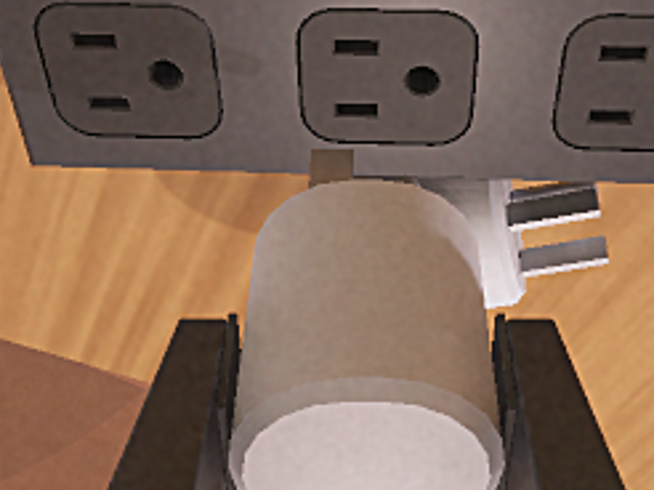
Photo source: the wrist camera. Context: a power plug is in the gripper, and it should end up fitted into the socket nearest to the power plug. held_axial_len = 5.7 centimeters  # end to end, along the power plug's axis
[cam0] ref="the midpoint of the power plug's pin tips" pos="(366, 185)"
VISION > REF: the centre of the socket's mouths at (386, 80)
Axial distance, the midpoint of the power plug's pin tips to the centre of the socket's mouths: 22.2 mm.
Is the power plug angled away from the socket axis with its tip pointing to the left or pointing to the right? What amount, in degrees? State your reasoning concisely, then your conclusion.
Tip at (366, 185)
50 mm back along its center line: (366, 432)
If it were straight, that would be at (346, 456)
The difference has a component of 18.4 px to the right
At about 8.23 px/mm, that's 18.4 / 8.23 = 2.2 mm
Its back end leans asin(2.2 / 50) = 3° that way, so its tip points to the left
Answer: left, 3°
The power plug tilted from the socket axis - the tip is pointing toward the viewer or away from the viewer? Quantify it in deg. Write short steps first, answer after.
If it were straight, the power plug would be seen about 42° from end-on
It's seen about 36° from end-on
Its back end leans 42 - 36 = 6° toward the viewer, so its tip points away from the viewer
Answer: away, 6°
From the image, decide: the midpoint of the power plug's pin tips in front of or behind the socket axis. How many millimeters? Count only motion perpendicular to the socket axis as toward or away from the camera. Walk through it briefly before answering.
Tip at (366, 185), socket at (386, 80)
Gap along the axis ≈ 22.2 mm
Pushed straight in, it lands at (372, 98)
Its miss has a component of 18.3 px away from the viewer
Scale that way ≈ 4.89 px/mm
Offset = 18.3 / 4.89 = 3.7 mm
Answer: behind, 3.7 mm
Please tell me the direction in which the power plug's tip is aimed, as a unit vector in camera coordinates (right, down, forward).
[0.01, -0.67, 0.75]
